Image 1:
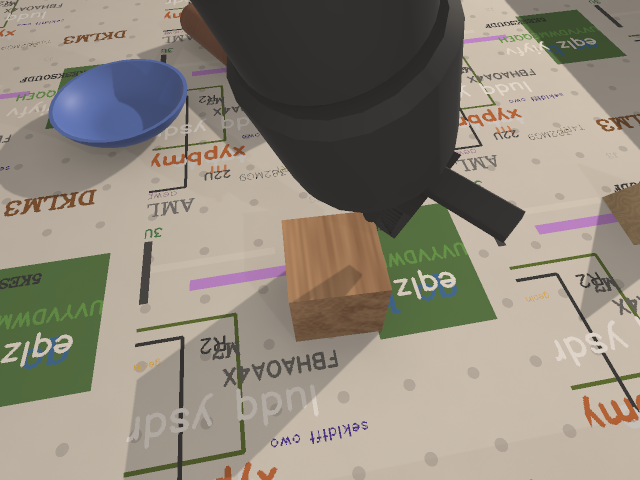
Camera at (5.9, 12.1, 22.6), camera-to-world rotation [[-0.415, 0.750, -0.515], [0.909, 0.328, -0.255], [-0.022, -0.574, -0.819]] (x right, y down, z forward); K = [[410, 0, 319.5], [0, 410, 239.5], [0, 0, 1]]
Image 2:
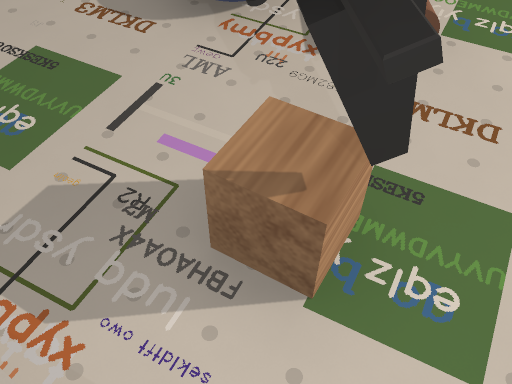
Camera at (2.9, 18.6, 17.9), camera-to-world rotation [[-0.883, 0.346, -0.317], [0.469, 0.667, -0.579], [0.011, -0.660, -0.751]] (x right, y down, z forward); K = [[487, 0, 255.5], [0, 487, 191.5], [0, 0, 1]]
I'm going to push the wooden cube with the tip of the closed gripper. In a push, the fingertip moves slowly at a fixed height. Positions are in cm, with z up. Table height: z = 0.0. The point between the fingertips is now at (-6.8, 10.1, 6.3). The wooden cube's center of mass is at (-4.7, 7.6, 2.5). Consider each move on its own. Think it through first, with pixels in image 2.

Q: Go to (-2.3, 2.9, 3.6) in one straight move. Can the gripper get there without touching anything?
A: Path of the gripper's tip: (385, 151) to (190, 127)
Height above the table: 6.3 cm to 3.6 cm
After 3.6 cm, a finger hits the wooden cube at (280, 151).
Answer: No.

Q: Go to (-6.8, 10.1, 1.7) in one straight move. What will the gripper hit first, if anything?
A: Path of the gripper's tip: (385, 151) to (361, 231)
Height above the table: 6.3 cm to 1.7 cm
After 1.2 cm, a finger hits the wooden cube at (358, 171).
Answer: The wooden cube

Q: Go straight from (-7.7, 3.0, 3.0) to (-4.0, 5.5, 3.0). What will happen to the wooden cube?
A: Center of mass: (290, 195)
Path: (295, 103) to (251, 160)
Looking along the push, its line passes 2.2 cm right of the center of mass.
Pushing on the right turns it counterclockwise.
Answer: It slides, and turns counterclockwise by about 40° (seen from above).

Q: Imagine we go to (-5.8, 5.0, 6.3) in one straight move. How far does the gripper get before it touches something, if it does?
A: Path of the gripper's tip: (385, 151) to (286, 79)
Height above the table: 6.3 cm to 6.3 cm
Nothing is in the way.
Answer: All the way

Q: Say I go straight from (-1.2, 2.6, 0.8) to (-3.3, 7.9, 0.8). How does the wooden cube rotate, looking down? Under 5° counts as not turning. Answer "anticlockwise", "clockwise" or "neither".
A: Center of mass: (290, 195)
Path: (172, 175) to (262, 237)
Looking along the push, its line passes 1.4 cm right of the center of mass.
Pushing on the right turns it counterclockwise.
Answer: anticlockwise
